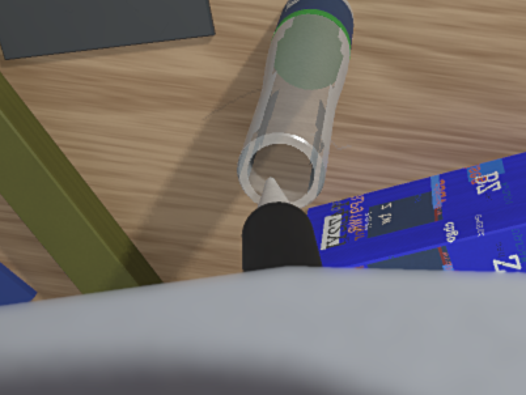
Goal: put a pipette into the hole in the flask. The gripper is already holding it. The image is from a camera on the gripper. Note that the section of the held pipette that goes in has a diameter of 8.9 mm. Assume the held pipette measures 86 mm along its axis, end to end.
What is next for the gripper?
Swing the pipette's back end 6° to the left and 13° away from the viewer, pivoting on its leading end. Shift the pipette 2 mm to the right. Then slide it straight in.
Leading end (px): [270, 181]
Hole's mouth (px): [280, 173]
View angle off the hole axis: 28°
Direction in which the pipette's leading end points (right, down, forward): [-0.06, -0.25, 0.97]
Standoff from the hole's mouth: 2 mm
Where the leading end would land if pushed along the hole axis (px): [271, 177]
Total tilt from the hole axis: 15°
